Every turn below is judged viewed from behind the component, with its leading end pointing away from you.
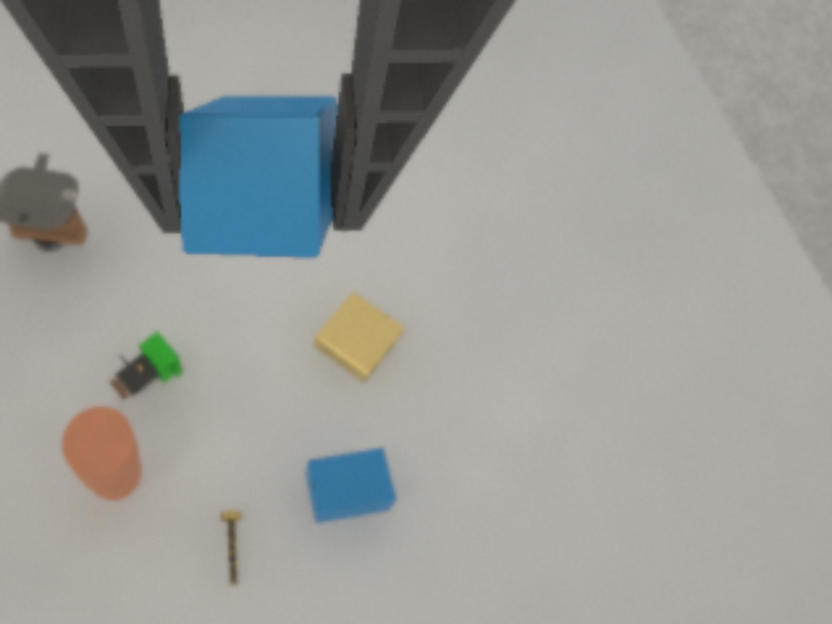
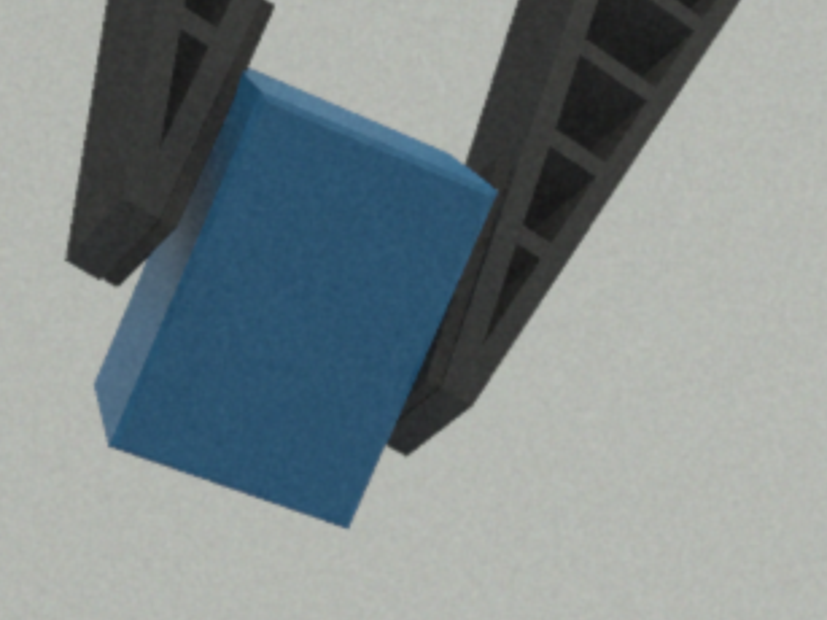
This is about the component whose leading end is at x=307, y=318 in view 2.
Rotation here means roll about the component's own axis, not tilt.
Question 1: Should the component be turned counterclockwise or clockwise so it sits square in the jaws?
counterclockwise
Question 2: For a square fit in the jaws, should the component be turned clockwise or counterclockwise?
counterclockwise
